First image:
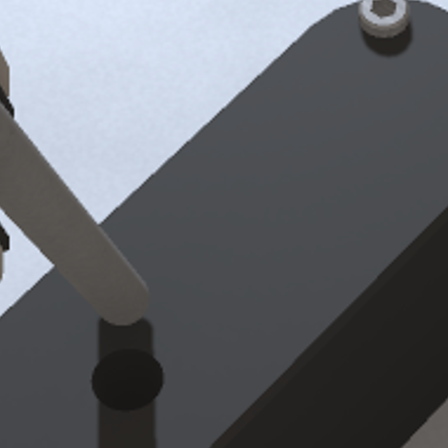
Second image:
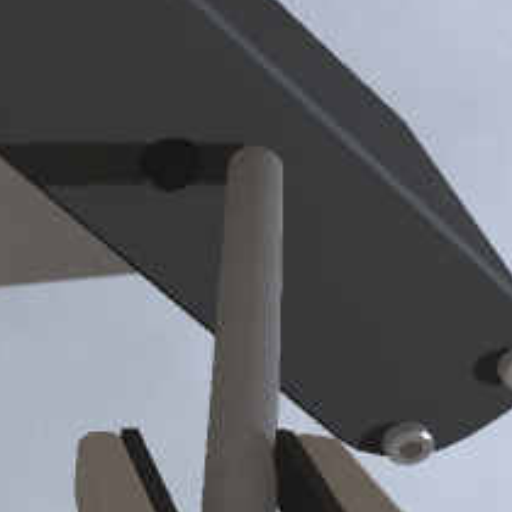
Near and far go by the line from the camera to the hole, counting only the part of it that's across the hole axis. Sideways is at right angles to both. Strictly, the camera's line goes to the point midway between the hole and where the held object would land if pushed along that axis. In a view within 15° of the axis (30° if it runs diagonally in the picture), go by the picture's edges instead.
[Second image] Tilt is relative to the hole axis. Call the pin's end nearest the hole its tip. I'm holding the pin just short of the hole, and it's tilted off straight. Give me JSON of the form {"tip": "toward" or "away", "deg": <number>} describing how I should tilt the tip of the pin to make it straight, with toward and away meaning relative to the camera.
{"tip": "toward", "deg": 14.2}

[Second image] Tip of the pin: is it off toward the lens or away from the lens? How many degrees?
Away from the lens, 14.2°

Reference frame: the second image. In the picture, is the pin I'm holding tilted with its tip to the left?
No

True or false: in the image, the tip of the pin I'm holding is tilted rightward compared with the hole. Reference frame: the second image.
True

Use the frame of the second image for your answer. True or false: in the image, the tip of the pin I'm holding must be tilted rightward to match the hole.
False

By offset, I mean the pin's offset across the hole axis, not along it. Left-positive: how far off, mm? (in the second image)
-7.5 mm

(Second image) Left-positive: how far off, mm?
-7.5 mm

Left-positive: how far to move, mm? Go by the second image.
7.5 mm
